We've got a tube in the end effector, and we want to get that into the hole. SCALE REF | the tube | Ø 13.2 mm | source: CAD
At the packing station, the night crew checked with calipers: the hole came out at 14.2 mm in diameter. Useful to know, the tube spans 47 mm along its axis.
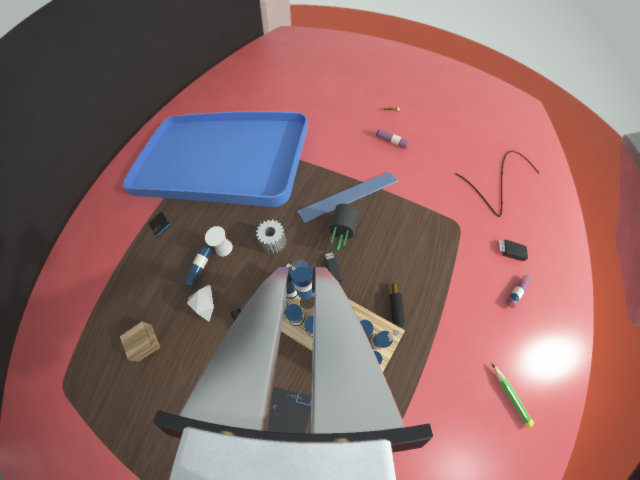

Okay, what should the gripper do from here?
It's lined up and straight, so slide it straight in.
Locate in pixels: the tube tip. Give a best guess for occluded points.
x=305, y=291
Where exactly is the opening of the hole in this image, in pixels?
x=307, y=301
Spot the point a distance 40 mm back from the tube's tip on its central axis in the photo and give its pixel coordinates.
x=301, y=274
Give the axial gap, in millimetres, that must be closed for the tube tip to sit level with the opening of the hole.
Can't tell exactly when looking along the axis: about 18 to 41 mm. A side view would settle it.
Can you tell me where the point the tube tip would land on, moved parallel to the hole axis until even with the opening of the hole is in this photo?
x=307, y=301
